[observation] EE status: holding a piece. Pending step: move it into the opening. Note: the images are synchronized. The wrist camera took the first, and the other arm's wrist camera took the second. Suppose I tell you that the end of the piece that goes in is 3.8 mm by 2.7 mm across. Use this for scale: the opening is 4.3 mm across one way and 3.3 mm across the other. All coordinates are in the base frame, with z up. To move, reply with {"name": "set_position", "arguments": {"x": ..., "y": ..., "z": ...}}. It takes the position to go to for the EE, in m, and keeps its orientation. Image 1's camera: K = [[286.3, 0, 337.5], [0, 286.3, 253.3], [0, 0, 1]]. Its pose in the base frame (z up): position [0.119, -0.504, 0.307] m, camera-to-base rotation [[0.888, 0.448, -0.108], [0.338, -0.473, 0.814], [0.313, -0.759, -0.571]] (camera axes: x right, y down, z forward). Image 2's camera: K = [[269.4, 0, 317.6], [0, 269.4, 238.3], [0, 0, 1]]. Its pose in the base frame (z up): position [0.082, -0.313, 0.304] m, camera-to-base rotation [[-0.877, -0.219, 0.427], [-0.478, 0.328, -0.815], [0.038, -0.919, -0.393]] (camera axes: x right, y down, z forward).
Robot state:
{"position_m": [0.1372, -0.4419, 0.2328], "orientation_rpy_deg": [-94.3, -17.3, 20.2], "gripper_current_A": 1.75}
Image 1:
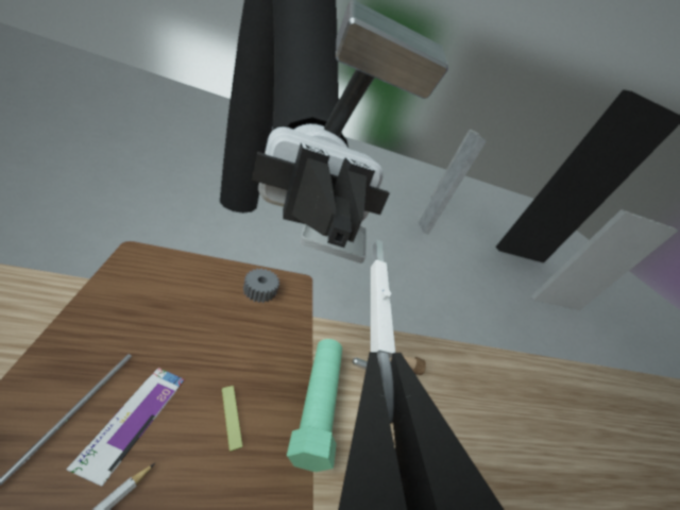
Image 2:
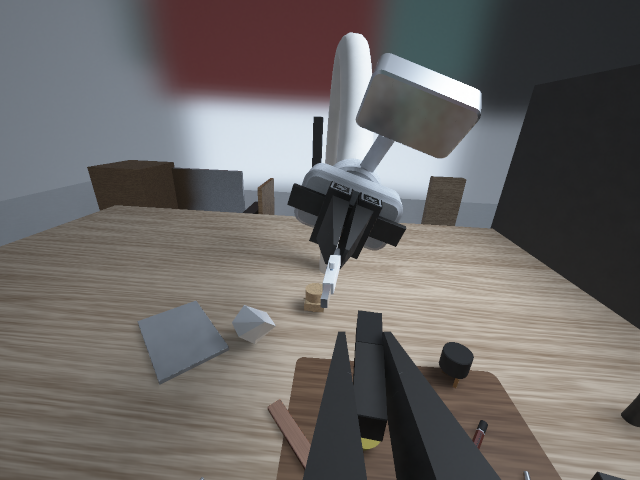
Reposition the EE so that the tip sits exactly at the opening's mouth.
{"name": "set_position", "arguments": {"x": 0.1206, "y": -0.4461, "z": 0.2288}}

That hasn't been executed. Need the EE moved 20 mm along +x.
{"name": "set_position", "arguments": {"x": 0.1572, "y": -0.4419, "z": 0.2328}}
